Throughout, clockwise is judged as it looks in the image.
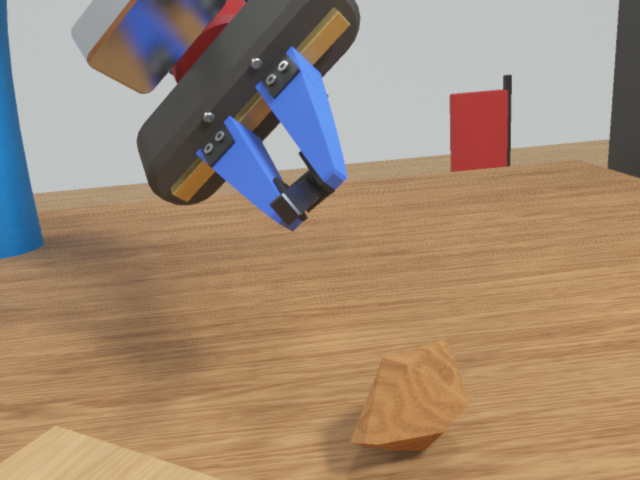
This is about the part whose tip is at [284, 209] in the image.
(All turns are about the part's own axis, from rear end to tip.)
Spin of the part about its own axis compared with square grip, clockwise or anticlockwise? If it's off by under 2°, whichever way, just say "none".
clockwise
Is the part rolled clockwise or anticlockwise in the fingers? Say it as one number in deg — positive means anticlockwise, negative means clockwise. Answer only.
-5
